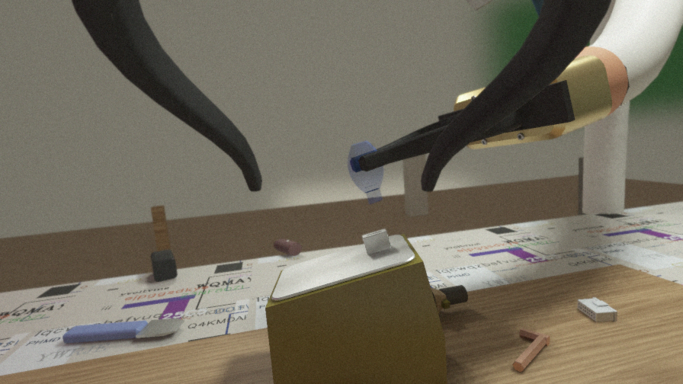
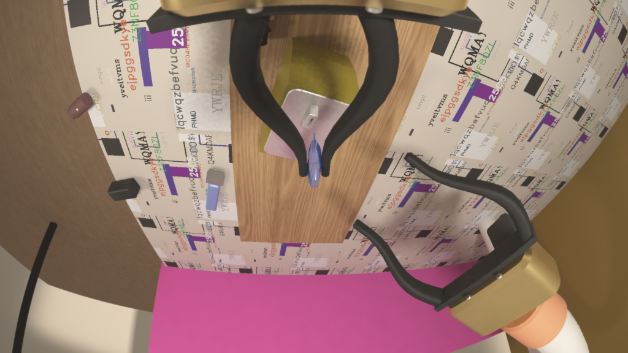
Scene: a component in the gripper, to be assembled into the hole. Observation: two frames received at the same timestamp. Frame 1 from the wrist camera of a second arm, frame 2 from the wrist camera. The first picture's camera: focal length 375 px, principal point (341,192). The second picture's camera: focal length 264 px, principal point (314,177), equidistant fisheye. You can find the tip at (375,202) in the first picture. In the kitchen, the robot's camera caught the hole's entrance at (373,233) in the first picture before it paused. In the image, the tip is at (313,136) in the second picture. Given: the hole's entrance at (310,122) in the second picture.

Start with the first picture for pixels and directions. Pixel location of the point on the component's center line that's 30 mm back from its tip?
(362,155)

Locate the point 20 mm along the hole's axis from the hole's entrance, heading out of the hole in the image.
(365,203)

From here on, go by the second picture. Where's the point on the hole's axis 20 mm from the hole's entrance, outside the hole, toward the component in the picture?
(310,142)

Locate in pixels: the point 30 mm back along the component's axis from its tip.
(314,172)

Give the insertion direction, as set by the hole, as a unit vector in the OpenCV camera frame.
[0.00, -0.86, 0.51]

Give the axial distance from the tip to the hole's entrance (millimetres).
19.0 mm

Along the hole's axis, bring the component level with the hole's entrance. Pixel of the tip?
(313,116)

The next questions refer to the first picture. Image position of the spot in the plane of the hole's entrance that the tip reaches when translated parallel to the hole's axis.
(383,230)

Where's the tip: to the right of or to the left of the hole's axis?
right

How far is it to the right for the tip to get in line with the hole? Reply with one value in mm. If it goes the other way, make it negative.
-6.6

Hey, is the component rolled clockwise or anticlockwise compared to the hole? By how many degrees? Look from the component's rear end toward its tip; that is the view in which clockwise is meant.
anticlockwise, 18°

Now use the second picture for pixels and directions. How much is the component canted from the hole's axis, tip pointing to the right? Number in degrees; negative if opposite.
-1
